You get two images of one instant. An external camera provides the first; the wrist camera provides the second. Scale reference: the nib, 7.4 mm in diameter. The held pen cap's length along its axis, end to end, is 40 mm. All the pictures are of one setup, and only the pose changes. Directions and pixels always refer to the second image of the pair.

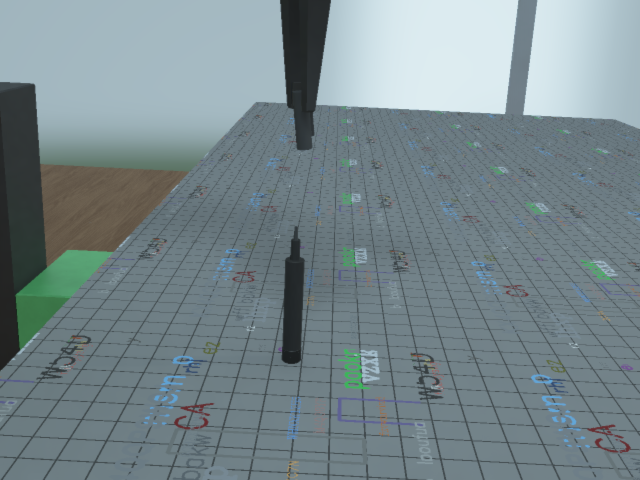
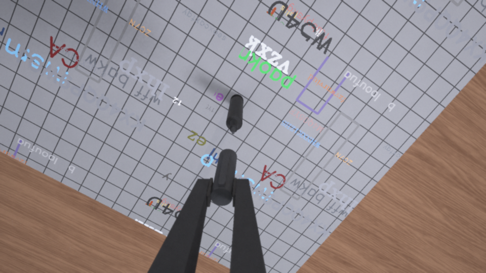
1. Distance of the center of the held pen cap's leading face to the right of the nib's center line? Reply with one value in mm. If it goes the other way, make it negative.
-1
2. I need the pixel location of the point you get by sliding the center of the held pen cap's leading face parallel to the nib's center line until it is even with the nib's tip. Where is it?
(232, 127)

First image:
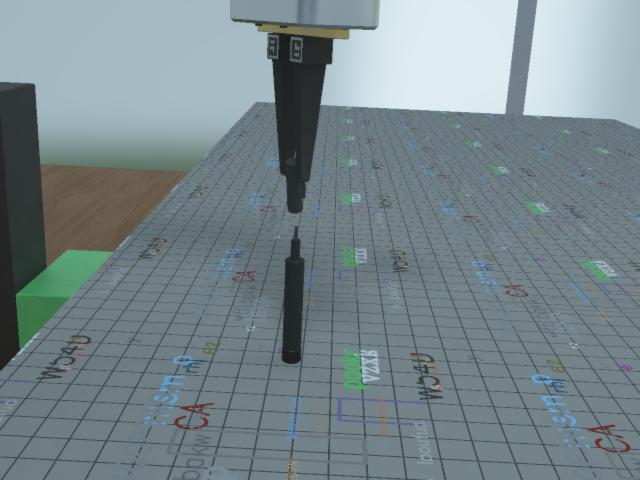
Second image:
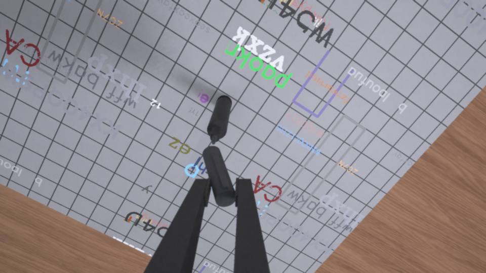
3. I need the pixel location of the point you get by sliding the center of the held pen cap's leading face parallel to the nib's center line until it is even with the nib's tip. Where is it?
(213, 145)

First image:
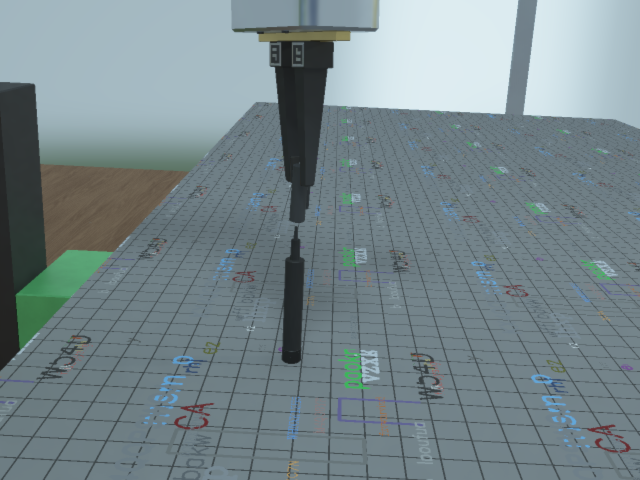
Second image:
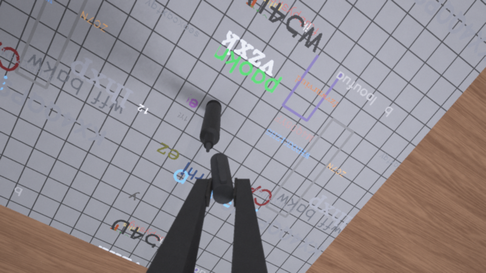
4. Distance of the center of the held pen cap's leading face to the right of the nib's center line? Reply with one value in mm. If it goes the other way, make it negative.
8
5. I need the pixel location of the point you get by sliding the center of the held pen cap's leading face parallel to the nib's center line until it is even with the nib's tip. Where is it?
(219, 156)

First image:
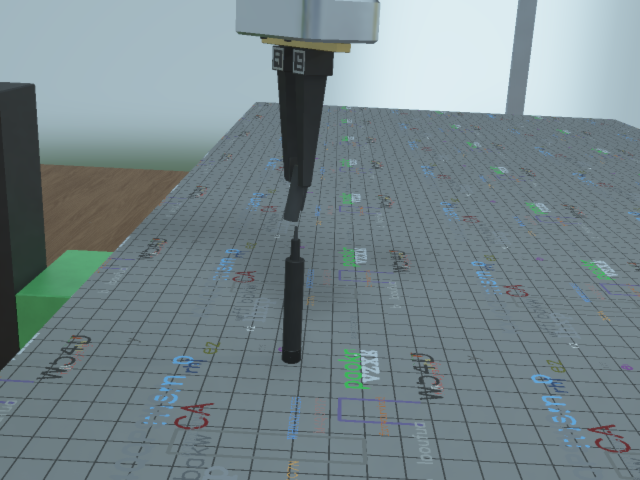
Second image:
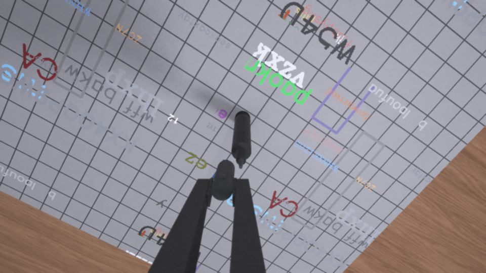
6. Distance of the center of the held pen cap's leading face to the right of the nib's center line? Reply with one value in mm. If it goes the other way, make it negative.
-9
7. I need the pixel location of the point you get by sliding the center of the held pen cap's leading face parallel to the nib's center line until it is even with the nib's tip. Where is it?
(226, 166)

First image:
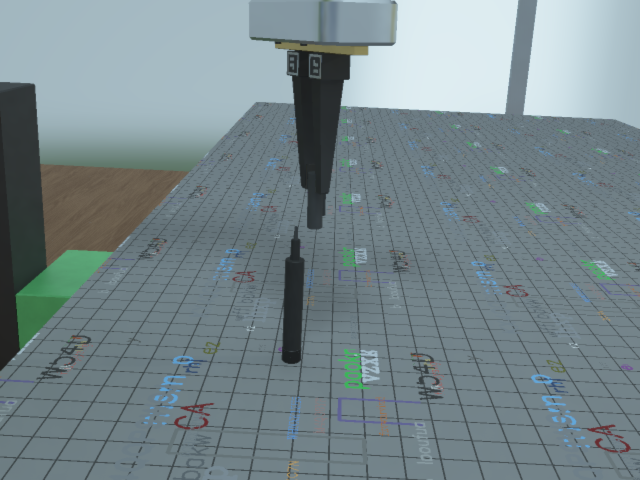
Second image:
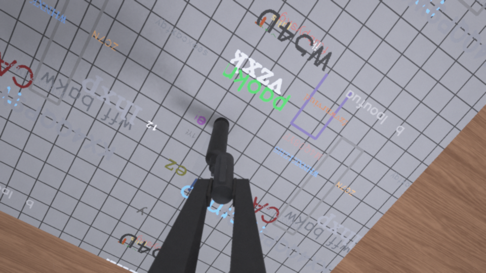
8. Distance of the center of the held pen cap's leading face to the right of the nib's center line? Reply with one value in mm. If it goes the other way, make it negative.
6
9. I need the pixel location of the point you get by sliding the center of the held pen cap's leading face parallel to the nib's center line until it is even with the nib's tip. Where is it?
(225, 159)

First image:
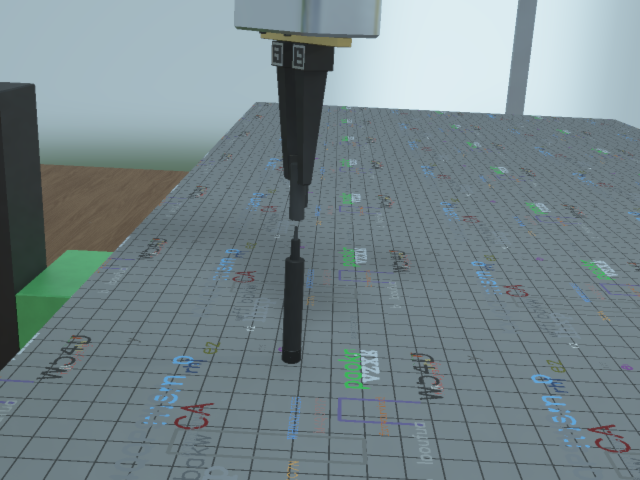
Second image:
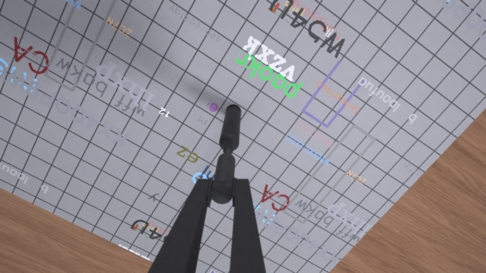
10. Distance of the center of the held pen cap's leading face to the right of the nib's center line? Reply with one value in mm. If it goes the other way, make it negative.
0
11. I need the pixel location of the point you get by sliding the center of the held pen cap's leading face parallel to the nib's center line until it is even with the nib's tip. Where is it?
(227, 157)
